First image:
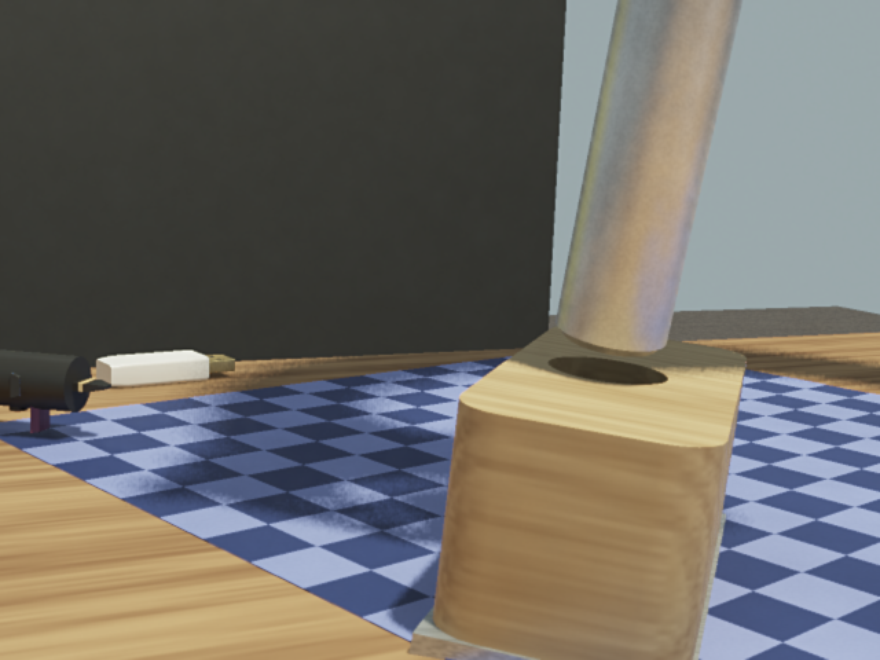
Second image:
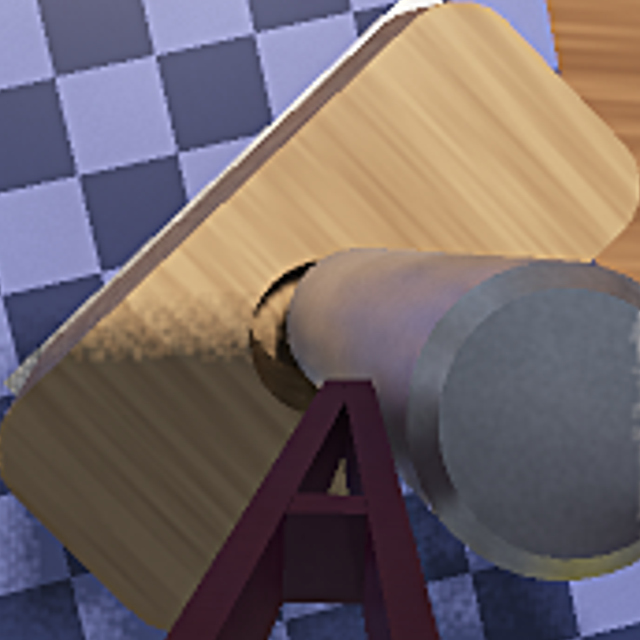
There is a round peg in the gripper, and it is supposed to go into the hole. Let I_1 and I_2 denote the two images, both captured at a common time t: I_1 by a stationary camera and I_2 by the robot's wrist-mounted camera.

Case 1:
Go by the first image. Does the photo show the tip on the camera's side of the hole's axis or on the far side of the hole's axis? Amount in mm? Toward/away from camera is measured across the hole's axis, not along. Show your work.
The first image: tip at [609, 340], hole at [607, 370]
The second image: tip at [360, 322], hole at [330, 338]
Let g be the gap along the axis, d the offset away from the first image's camera, and s the offset to the right in the first image
s ≈ -0.6 mm
In the first image it looks 6.3 mm out along the axis: 0.98 g + 0.19 d = 6.3
In the second image it looks 5.4 mm across the axis (right is positive): -0.87 d - 0.5 s = 5.4
Solving: g = 7.6 mm, d = -5.9 mm
Answer: 5.9 mm to the camera's side
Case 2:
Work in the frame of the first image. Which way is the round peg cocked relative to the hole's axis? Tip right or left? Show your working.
Tip at [609, 340]
50 mm back along its center line: [657, 105]
If it were straight, that would be at [642, 102]
The difference has a component of 15.8 px right
At about 4.99 px/mm, that's 15.8 / 4.99 = 3.2 mm
Its rear end leans asin(3.2 / 50) = 4° that way, so its tip points left
Answer: left
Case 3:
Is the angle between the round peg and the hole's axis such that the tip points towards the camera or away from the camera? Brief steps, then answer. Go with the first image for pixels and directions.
If it were straight, the round peg would be seen about 80° from end-on
It's seen about 73° from end-on
Its rear end leans 80 - 73 = 7° towards the camera, so its tip points away from the camera
Answer: away
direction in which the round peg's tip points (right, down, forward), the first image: [-0.15, 0.94, 0.31]
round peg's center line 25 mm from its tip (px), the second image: [385, 334]
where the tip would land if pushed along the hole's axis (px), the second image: [355, 313]
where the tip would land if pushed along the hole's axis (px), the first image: [604, 374]
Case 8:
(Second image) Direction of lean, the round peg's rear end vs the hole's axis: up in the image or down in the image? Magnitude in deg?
8° up
